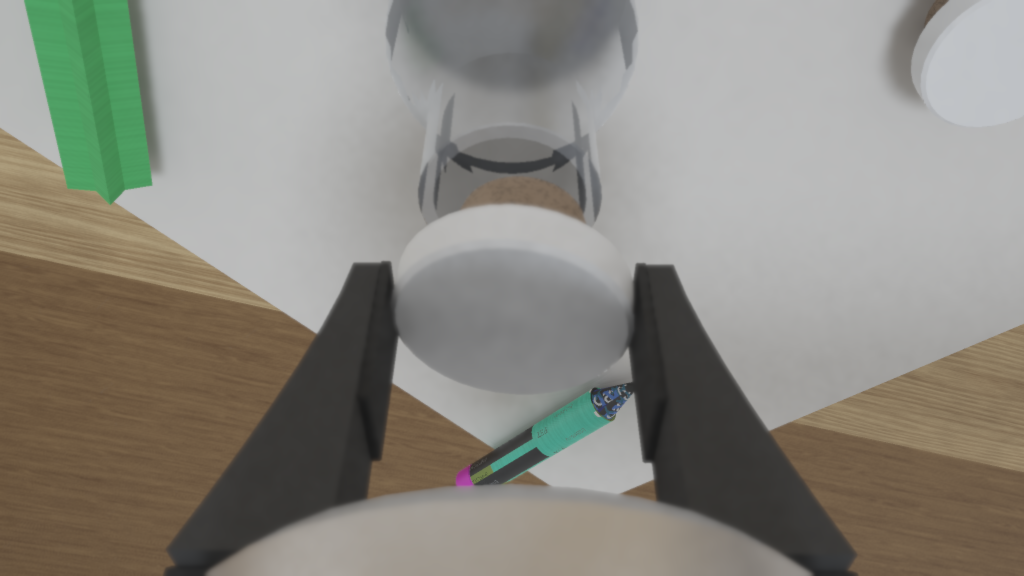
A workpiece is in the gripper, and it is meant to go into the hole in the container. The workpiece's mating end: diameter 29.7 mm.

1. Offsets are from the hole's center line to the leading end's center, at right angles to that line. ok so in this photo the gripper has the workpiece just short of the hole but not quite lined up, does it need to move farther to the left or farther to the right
farther to the left

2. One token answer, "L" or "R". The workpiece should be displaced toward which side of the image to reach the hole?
L

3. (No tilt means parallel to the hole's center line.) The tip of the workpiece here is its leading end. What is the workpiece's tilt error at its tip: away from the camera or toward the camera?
The tip is off by 4° toward the camera.

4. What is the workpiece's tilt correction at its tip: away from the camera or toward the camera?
The tip needs 4° away from the camera.

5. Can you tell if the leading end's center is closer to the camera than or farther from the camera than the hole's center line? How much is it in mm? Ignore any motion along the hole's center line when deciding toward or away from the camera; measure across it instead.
Closer, 0.5 mm
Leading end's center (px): [522, 223]
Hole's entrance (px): [509, 201]
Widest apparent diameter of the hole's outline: 152 px
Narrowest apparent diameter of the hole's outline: 119 px
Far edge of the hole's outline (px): [510, 257]
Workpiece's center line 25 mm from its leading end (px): [510, 326]
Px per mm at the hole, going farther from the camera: 4.0
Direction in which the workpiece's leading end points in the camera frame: [0.09, -0.75, 0.65]
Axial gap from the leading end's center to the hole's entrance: 7.3 mm
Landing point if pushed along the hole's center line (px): [522, 199]
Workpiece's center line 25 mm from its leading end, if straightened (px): [522, 320]
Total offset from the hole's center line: 2.5 mm
